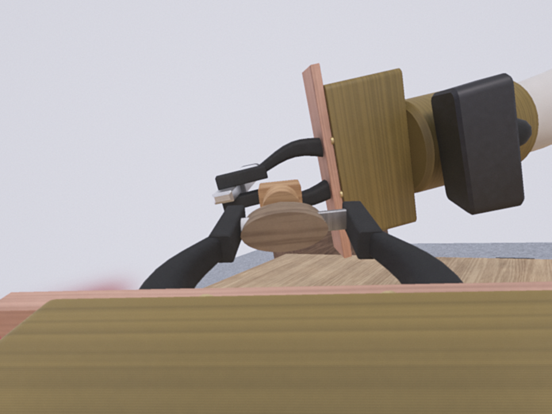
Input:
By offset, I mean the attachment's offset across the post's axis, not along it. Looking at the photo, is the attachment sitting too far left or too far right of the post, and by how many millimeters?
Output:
Too far right, 34.1 mm

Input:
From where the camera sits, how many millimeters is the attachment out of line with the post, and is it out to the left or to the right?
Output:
34.1 mm, to the right

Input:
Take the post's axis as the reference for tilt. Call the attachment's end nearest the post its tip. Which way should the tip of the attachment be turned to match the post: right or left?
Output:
Right

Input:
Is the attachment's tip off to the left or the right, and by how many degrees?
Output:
The left, 7°

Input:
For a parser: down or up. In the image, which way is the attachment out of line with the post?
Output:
up

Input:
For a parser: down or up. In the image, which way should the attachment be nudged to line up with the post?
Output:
down

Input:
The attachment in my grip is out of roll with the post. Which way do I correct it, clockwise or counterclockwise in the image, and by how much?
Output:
Counterclockwise, by 7°.

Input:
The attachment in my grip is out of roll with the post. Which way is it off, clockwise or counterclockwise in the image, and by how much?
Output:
Clockwise, by 7°.

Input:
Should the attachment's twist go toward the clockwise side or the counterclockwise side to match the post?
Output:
counterclockwise

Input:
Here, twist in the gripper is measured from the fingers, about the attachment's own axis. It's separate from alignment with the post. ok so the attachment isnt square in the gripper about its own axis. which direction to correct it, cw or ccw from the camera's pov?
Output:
cw
